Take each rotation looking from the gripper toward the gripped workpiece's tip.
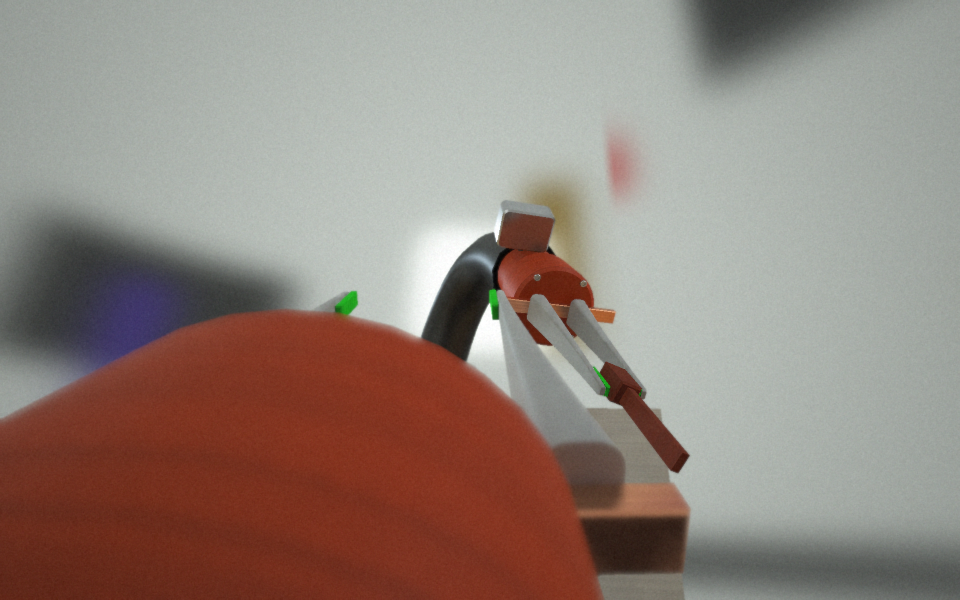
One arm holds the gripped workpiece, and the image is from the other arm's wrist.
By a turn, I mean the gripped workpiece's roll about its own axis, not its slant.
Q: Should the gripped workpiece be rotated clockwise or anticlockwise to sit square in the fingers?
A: clockwise
